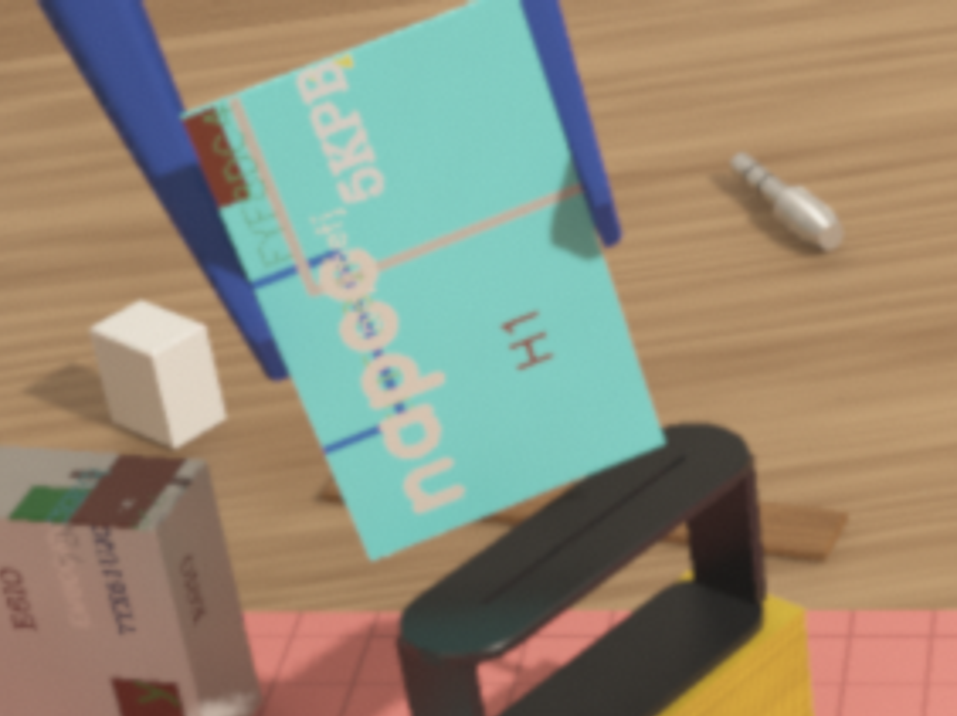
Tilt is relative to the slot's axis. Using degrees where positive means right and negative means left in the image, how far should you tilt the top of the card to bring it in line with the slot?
10.0°
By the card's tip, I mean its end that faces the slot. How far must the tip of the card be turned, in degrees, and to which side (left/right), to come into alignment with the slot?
10.0 degrees, left
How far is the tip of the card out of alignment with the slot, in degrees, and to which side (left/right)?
10.0 degrees, right
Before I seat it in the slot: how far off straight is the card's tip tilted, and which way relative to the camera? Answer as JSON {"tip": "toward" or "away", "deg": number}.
{"tip": "away", "deg": 2.2}
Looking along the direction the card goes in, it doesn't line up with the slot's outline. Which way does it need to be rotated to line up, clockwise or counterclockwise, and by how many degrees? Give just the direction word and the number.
counterclockwise 34.4
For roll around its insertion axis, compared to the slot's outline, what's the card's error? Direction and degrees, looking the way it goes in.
Clockwise 34.4°
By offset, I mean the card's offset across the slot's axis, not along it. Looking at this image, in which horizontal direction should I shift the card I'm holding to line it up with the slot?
To the right.
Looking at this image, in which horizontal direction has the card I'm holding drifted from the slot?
To the left.
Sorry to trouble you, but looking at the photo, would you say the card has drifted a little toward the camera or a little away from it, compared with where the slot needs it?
toward
